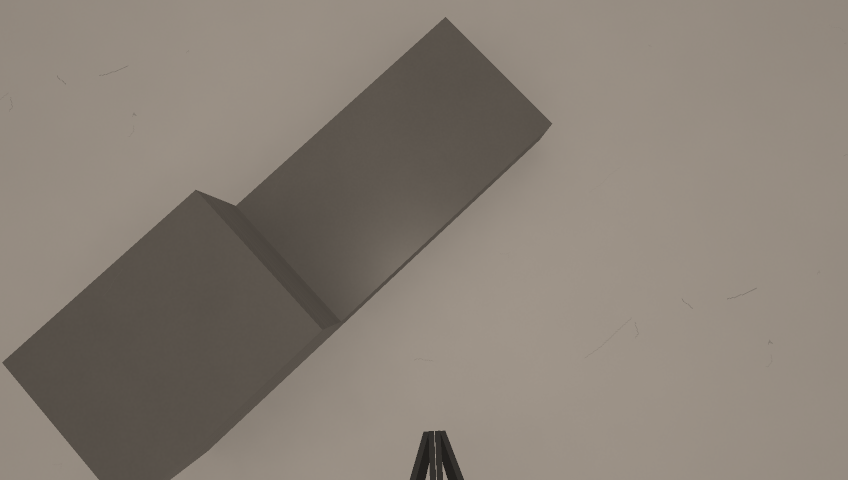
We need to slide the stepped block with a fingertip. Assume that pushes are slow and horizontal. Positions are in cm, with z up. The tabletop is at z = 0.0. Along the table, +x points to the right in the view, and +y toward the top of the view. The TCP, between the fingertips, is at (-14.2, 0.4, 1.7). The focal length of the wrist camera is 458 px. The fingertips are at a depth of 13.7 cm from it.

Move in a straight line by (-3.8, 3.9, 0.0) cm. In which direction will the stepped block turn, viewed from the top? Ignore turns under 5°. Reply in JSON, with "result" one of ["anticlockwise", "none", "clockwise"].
{"result": "none"}
